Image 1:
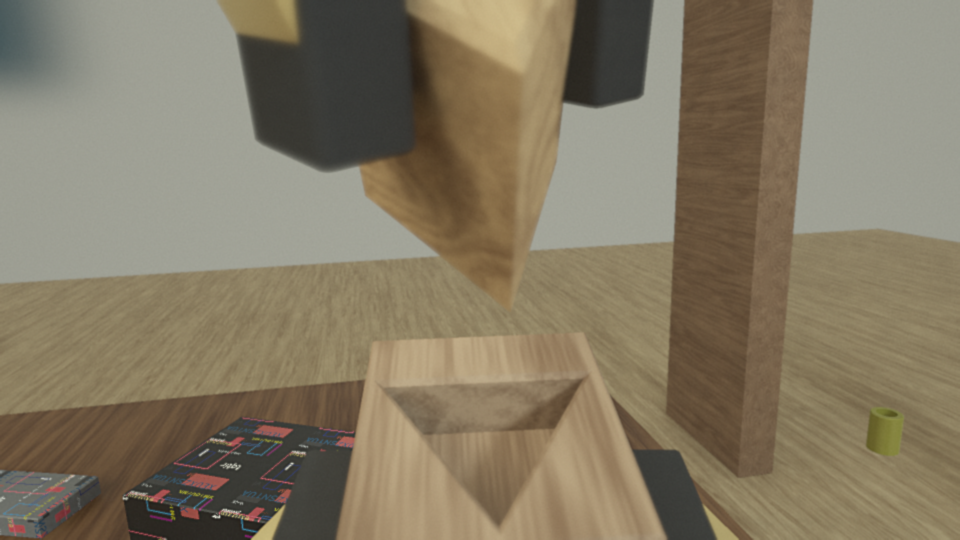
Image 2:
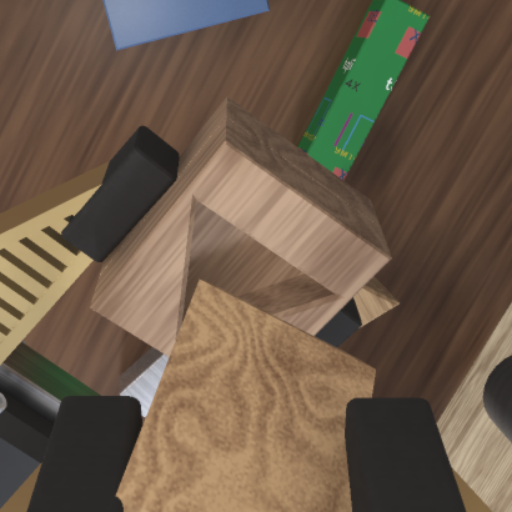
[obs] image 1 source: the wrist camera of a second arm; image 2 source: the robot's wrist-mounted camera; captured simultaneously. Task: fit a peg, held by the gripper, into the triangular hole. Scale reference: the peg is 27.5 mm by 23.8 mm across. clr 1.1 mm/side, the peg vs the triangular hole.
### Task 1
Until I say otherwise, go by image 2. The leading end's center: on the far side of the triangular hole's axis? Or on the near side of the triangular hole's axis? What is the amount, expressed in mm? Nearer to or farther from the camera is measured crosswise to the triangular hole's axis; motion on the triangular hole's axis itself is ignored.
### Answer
6.7 mm to the near side
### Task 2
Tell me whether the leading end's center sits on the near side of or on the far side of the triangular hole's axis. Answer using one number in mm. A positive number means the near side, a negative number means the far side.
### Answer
6.7
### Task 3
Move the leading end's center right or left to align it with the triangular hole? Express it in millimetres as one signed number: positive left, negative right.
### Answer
4.4
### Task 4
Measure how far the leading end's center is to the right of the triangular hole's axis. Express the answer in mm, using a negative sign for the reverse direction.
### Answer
4.4
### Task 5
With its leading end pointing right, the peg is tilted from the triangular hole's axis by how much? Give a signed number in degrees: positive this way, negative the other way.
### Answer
15
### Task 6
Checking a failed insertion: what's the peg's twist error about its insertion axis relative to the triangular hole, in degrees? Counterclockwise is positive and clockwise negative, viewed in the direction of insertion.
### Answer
11°
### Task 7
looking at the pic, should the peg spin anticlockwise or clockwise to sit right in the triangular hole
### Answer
clockwise
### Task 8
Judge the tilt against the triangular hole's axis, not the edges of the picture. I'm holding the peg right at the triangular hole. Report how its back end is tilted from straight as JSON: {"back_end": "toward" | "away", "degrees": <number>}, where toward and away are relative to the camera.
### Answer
{"back_end": "away", "degrees": 18}
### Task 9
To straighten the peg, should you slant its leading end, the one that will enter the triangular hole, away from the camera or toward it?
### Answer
away
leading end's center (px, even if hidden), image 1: [477, 223]
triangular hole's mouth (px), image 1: [488, 417]
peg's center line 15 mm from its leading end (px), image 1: [475, 132]
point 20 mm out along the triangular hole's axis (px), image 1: [487, 293]
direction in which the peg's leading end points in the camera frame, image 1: [0.01, 0.64, 0.77]
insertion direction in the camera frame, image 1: [0.01, 0.89, 0.45]
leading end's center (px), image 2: [265, 343]
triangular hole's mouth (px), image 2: [236, 284]
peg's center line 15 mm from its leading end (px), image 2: [239, 435]
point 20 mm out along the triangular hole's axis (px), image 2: [236, 353]
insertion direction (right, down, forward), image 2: [0.05, -0.41, 0.91]
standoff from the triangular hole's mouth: 26.3 mm
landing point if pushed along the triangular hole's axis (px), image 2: [260, 252]
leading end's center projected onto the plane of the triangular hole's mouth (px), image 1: [479, 382]
